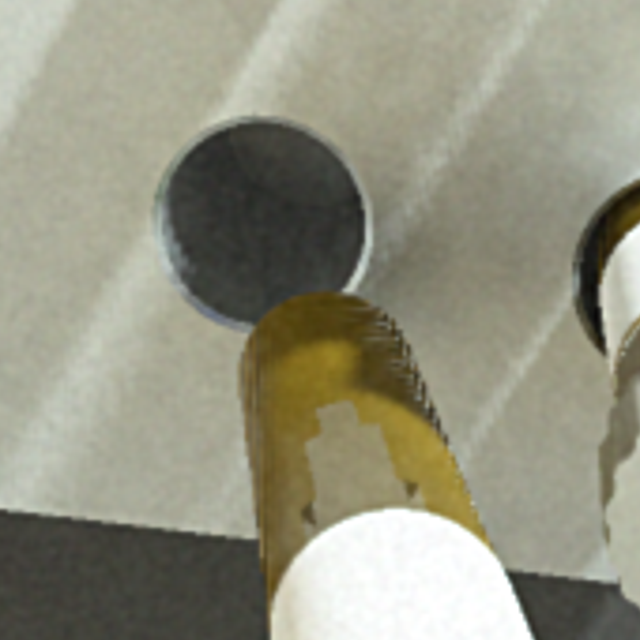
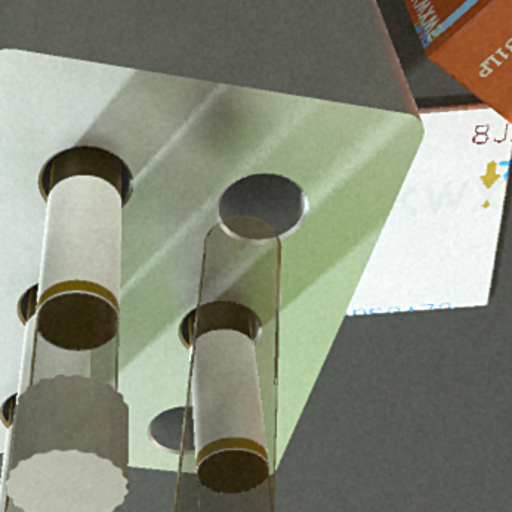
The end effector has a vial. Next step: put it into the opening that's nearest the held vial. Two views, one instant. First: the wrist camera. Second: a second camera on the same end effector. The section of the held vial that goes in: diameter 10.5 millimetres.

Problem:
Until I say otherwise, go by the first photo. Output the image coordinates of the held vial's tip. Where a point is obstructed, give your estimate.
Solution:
x=326, y=374
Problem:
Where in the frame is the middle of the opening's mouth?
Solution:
x=262, y=226
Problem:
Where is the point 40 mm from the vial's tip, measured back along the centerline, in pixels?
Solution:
x=380, y=580
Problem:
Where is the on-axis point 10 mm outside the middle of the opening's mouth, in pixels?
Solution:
x=248, y=259
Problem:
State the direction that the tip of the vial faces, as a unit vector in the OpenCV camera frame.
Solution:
[-0.13, -0.37, 0.92]
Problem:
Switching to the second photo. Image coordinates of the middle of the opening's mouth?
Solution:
x=262, y=209
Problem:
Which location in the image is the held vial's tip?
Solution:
x=243, y=242
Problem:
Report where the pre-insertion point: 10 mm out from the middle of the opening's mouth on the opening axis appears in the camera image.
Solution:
x=268, y=253
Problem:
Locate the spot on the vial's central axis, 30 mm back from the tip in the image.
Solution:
x=230, y=416
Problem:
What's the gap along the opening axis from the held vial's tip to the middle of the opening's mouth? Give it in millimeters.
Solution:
14.5 mm
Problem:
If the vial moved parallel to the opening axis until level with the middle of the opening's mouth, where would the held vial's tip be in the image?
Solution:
x=235, y=177
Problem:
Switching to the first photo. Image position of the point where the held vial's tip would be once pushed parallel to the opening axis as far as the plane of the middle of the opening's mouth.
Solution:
x=341, y=319
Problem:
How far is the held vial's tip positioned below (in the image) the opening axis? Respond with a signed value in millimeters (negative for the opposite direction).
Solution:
6.0
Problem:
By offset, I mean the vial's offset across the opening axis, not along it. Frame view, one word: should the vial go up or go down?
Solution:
up
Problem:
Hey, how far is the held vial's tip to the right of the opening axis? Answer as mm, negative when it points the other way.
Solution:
4.8
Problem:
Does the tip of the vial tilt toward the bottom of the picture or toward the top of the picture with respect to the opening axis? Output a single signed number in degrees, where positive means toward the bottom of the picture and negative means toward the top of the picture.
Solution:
1
